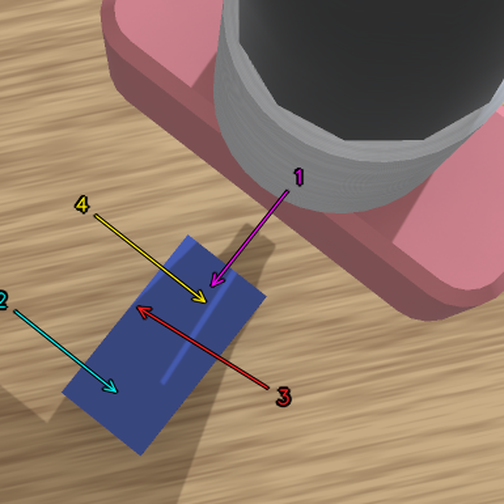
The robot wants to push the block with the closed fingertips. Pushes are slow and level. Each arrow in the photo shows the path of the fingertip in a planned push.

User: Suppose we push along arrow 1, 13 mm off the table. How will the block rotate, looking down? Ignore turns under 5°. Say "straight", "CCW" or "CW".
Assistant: straight
